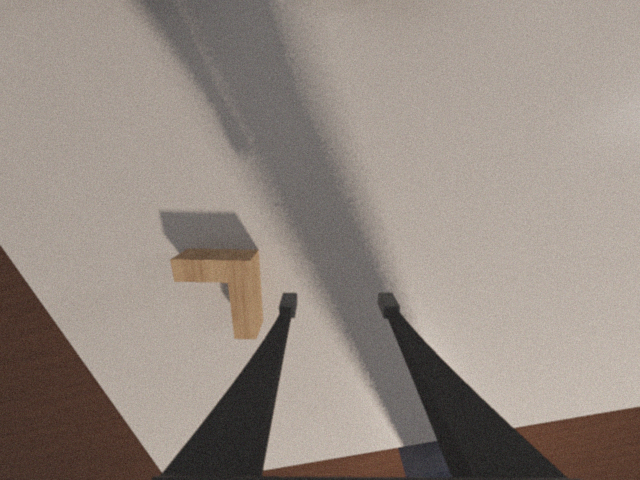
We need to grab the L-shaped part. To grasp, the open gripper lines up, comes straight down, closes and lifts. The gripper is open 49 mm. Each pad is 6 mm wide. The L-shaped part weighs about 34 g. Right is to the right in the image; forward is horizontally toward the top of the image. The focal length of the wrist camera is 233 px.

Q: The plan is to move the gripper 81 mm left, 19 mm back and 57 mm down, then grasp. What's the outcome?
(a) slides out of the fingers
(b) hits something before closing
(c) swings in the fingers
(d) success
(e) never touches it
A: d

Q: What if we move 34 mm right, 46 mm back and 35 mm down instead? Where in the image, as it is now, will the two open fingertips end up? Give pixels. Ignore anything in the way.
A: (344, 325) and (405, 325)

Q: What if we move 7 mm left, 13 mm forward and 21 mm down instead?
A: (289, 265) and (361, 265)
